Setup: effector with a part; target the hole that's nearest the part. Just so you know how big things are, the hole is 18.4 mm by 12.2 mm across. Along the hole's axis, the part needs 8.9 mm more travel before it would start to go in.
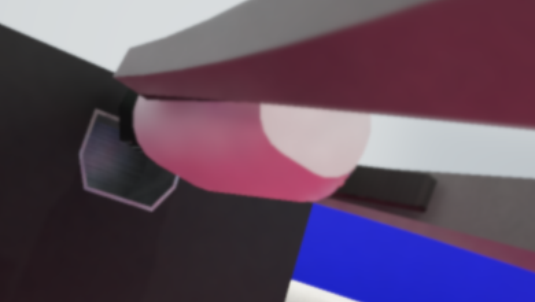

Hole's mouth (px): [131, 163]
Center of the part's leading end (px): [166, 127]
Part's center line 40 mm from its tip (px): [294, 118]
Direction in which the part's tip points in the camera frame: [-0.47, 0.09, 0.88]
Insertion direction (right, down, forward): [-0.54, 0.02, 0.84]
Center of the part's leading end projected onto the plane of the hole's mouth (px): [143, 125]
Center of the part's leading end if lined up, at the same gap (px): [154, 168]
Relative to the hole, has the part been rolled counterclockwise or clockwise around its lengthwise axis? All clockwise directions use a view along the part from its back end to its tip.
Clockwise
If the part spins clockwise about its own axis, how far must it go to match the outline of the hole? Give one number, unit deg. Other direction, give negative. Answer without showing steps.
-10
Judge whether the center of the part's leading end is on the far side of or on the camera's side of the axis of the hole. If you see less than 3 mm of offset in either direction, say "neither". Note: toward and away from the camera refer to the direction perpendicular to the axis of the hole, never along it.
neither
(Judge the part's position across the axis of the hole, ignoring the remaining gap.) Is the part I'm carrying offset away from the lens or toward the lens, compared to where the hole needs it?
It's offset away from the lens.
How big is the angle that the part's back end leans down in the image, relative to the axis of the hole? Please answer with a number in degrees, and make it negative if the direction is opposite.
-3
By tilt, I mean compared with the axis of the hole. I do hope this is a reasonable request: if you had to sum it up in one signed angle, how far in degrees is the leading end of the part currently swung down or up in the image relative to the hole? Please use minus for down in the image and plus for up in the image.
-3°
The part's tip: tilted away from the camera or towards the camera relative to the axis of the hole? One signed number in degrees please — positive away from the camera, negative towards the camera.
6
